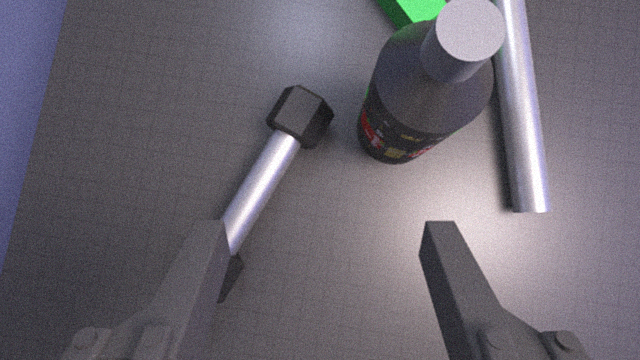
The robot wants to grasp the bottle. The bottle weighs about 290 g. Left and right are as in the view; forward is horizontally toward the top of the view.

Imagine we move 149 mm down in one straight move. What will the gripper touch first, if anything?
Nothing

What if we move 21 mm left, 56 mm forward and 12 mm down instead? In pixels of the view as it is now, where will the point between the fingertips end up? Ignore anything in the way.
[270, 89]

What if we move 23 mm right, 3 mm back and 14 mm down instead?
[386, 243]
